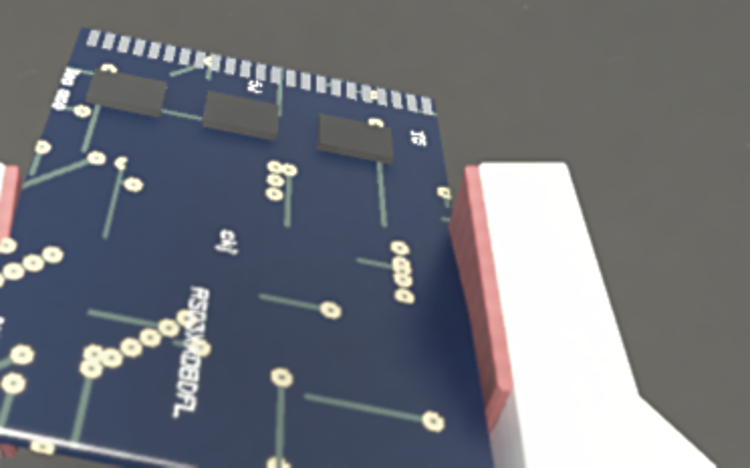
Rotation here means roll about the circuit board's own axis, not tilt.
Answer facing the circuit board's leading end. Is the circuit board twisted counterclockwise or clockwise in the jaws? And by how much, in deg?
11.3° counterclockwise
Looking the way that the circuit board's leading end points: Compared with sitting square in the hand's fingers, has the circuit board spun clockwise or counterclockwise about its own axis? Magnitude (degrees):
11.3° clockwise
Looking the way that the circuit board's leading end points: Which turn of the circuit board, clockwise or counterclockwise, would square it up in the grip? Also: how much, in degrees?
11.3° counterclockwise
